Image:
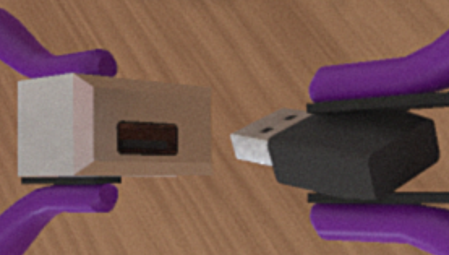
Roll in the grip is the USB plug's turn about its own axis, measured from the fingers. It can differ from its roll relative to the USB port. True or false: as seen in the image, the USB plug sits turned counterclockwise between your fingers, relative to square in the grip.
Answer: True

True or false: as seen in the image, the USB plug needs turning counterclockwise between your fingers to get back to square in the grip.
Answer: False

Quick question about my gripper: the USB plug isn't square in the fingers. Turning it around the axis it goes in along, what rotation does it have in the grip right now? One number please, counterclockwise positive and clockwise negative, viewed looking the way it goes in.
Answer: 25.2°

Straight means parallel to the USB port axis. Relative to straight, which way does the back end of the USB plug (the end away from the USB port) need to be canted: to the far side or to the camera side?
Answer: Far side

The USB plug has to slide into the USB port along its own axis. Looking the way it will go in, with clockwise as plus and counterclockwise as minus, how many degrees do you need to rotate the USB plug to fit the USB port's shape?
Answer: +25.5°

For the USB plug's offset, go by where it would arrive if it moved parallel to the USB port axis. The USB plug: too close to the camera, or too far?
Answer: Too far

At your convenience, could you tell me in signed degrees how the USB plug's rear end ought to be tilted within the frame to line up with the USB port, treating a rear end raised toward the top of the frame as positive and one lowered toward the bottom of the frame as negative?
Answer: +8.7°

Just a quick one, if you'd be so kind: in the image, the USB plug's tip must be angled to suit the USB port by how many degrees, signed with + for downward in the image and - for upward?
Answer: +8.7°
